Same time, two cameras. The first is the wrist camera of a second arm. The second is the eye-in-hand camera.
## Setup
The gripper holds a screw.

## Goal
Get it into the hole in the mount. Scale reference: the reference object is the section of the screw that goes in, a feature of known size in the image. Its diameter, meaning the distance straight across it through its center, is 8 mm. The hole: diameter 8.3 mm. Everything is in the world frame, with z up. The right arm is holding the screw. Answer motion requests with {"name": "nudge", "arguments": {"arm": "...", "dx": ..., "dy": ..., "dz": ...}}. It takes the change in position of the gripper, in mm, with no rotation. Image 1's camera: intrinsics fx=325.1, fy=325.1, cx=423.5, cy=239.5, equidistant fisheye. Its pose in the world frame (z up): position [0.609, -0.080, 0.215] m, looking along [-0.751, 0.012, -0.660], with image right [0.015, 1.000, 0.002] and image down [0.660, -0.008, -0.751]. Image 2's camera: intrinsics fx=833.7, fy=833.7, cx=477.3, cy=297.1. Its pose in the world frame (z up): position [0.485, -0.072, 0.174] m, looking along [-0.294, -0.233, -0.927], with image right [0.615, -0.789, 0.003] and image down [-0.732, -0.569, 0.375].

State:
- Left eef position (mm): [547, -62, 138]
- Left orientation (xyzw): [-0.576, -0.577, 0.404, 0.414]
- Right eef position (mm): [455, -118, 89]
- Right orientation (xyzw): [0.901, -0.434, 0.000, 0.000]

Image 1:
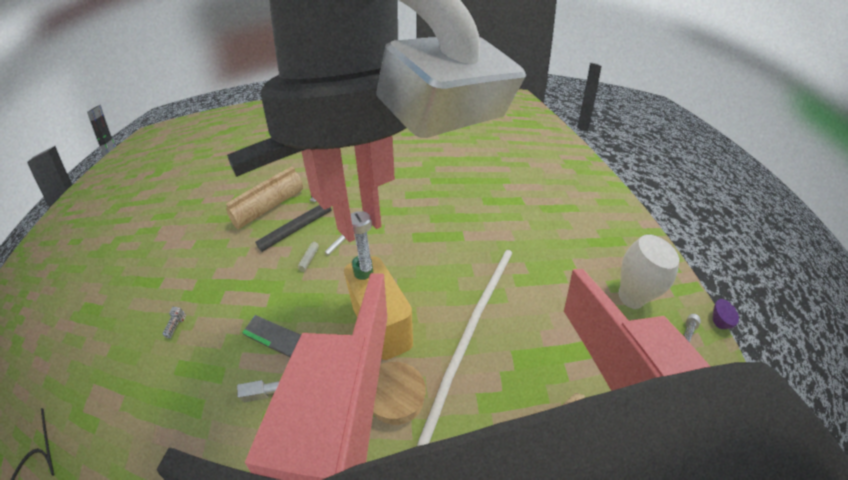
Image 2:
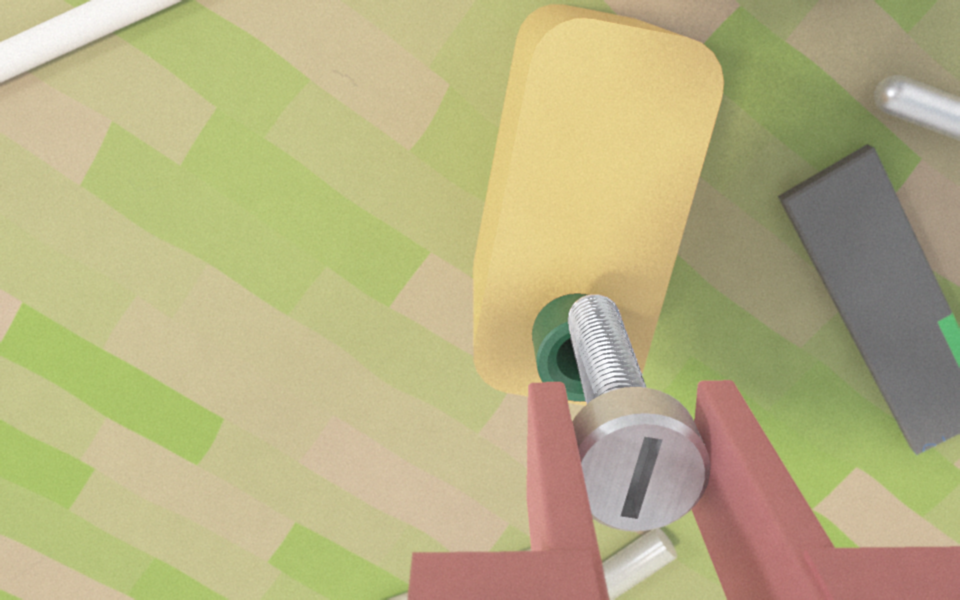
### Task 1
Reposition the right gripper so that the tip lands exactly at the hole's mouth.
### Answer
{"name": "nudge", "arguments": {"arm": "right", "dx": -7, "dy": -4, "dz": -1}}

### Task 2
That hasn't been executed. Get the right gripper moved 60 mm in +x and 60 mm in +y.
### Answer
{"name": "nudge", "arguments": {"arm": "right", "dx": 60, "dy": 60, "dz": 0}}
